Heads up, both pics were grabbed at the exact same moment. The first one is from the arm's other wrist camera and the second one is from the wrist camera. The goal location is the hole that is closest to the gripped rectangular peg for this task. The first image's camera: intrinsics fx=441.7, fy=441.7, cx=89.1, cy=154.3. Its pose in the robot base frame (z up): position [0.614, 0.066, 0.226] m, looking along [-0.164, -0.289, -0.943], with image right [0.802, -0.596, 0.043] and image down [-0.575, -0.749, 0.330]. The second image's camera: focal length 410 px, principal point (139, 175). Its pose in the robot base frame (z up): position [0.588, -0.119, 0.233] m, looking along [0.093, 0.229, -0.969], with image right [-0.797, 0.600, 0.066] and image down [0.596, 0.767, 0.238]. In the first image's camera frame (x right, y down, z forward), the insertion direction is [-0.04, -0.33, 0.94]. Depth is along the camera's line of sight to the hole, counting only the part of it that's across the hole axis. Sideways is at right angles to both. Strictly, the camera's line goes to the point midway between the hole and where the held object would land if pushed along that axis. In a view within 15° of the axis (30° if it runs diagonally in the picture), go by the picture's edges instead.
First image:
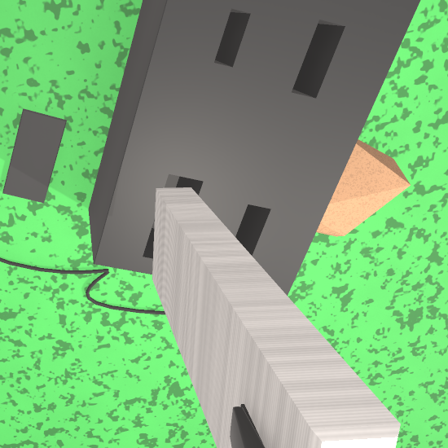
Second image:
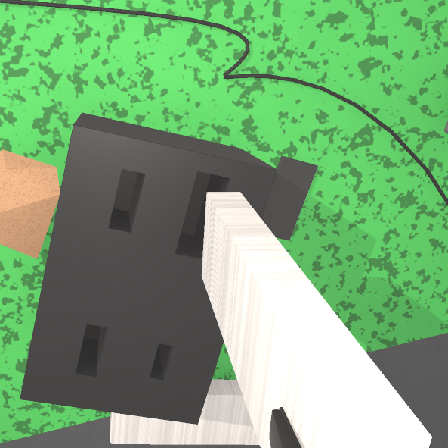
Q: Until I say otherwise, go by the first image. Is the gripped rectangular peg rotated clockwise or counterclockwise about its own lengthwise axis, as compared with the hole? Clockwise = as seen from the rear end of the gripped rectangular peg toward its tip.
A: Counterclockwise

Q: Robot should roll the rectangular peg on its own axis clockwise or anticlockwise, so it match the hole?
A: clockwise

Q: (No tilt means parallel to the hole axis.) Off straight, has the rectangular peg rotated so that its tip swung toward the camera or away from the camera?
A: Away from the camera

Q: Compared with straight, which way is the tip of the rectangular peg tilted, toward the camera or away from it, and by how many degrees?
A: Away from the camera, 4°

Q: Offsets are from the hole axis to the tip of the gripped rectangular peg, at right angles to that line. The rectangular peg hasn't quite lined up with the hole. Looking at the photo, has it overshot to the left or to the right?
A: It has overshot to the left.

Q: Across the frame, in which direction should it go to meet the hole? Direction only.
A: right

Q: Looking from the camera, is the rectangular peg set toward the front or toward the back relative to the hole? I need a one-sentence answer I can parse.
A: It is set toward the front.

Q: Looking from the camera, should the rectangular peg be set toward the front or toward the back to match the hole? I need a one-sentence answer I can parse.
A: It should be set toward the back.

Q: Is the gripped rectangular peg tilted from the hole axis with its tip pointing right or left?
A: Left
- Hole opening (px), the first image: (172, 220)
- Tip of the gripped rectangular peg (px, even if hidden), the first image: (170, 233)
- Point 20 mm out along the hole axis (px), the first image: (182, 242)
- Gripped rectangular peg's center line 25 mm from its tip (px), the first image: (186, 261)
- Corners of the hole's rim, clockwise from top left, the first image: (168, 174), (203, 181), (175, 262), (142, 256)
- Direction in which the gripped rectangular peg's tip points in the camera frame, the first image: [-0.06, -0.25, 0.97]
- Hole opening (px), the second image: (202, 216)
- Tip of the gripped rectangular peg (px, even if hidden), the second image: (219, 233)
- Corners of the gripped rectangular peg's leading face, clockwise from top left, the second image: (208, 193), (236, 193), (229, 271), (203, 272)
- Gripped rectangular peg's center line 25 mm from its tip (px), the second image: (234, 262)
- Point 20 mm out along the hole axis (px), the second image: (211, 231)
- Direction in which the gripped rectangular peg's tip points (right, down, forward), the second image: [-0.04, -0.32, 0.95]
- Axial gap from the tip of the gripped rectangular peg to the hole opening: 16.6 mm
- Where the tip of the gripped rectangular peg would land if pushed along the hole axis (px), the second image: (210, 221)
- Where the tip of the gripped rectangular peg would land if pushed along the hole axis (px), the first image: (162, 215)
